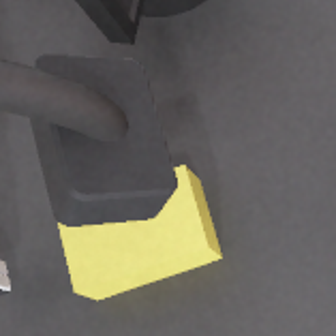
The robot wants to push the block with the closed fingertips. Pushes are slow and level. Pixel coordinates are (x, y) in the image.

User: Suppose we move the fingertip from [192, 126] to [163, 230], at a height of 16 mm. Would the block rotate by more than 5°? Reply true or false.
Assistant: true

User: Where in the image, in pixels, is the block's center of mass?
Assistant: [140, 233]

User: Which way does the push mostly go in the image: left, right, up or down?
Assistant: down
